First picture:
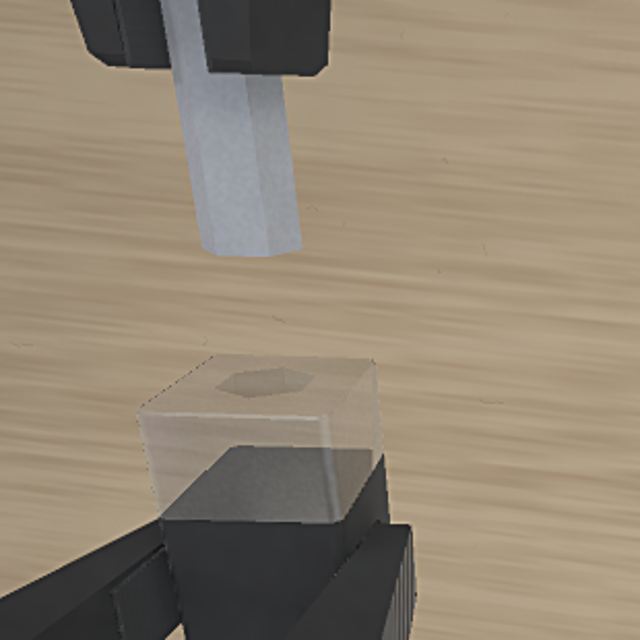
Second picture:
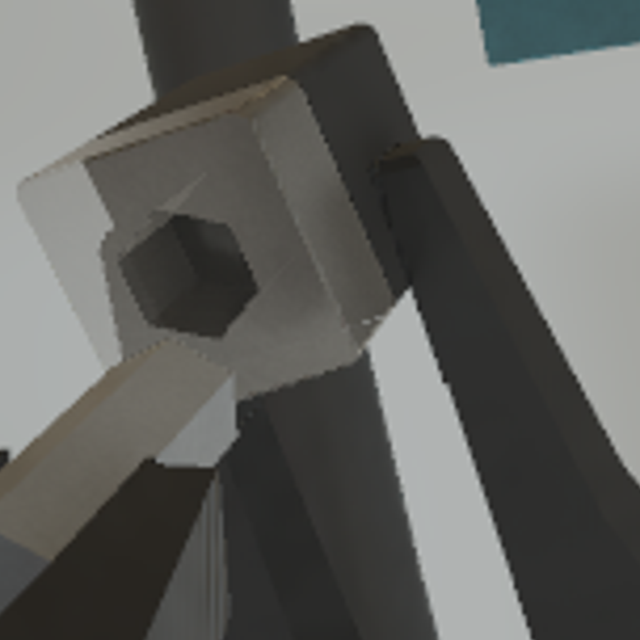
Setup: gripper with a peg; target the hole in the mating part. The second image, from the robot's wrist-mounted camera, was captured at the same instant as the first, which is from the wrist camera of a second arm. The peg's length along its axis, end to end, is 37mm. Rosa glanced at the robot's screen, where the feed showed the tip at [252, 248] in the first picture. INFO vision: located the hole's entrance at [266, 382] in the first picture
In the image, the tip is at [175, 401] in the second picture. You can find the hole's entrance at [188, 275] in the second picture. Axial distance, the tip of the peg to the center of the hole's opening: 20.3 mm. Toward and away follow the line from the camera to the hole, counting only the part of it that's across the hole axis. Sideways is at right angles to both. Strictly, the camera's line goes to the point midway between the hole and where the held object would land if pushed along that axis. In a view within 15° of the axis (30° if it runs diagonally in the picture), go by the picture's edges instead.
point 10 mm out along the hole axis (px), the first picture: [256, 314]
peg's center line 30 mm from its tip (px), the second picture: [32, 553]
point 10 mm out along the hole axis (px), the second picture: [151, 308]
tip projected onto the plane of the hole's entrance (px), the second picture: [247, 325]
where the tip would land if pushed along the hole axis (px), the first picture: [274, 397]
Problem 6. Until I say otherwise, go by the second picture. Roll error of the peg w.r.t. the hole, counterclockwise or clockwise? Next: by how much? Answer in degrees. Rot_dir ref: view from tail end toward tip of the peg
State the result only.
clockwise, 21.6°
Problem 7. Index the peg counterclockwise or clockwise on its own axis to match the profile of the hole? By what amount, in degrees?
counterclockwise, 21.6°
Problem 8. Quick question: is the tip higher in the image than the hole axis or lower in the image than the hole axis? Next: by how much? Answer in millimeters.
lower, 5.2 mm
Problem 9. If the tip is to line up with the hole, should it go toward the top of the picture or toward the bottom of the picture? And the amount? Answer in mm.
up, 5.2 mm
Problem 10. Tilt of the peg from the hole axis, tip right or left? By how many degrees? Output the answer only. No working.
0.0°
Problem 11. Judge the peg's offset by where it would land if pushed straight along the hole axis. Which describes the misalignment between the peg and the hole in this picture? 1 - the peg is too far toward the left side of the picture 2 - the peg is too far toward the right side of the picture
2
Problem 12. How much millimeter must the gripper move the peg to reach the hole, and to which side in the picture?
5.2 mm to the left
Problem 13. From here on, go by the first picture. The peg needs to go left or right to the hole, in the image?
Left
